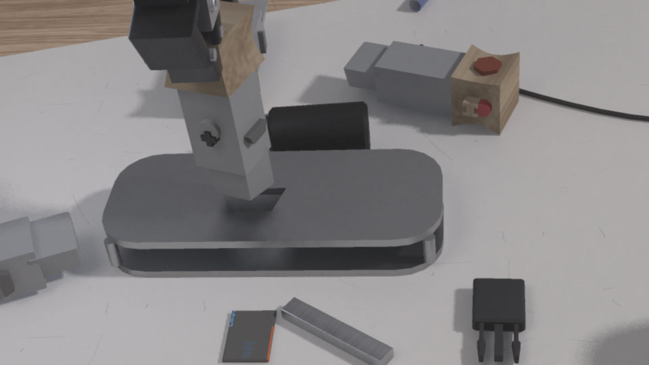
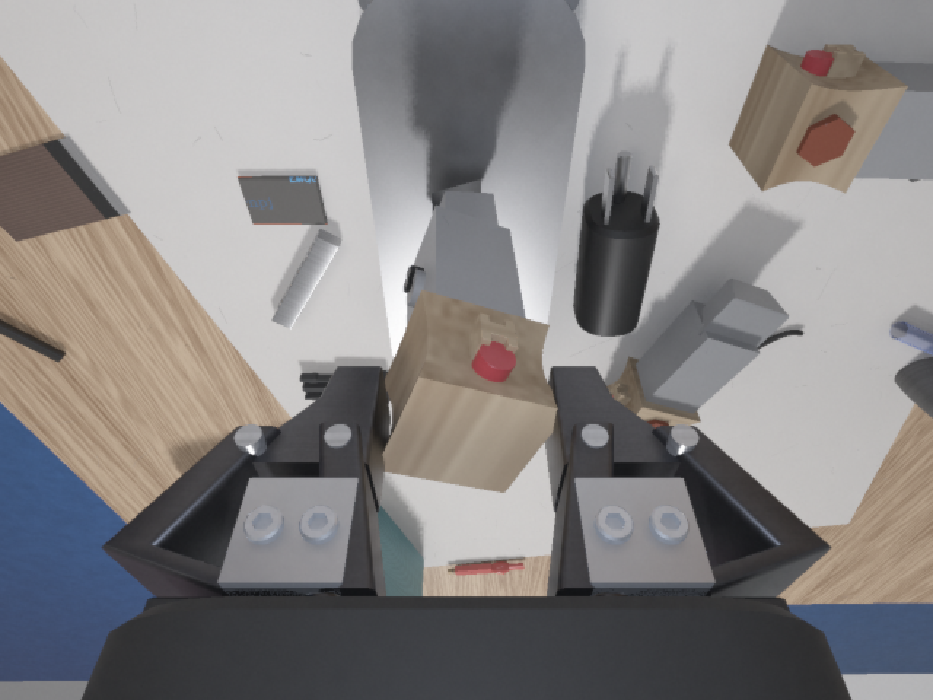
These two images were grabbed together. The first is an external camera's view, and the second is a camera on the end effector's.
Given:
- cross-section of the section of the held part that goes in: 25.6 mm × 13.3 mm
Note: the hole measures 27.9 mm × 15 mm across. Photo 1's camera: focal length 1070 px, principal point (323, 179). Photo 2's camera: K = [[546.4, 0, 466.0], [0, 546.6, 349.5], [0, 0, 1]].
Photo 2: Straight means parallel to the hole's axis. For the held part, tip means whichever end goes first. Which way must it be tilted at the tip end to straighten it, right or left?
right
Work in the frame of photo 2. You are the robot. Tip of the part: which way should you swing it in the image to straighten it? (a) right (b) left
a
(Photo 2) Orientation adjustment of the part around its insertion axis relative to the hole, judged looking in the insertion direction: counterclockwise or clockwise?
counterclockwise
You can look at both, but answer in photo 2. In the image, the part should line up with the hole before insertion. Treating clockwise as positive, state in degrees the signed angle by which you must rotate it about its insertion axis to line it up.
-21°
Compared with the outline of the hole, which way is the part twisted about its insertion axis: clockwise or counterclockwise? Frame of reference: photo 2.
It's twisted clockwise.
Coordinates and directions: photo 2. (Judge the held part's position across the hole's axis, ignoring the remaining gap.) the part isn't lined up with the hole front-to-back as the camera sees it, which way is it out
forward, toward the camera
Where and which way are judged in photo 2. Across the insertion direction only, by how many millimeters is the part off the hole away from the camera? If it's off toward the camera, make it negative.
-4 mm
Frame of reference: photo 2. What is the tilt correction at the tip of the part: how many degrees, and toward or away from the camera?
2° toward the camera
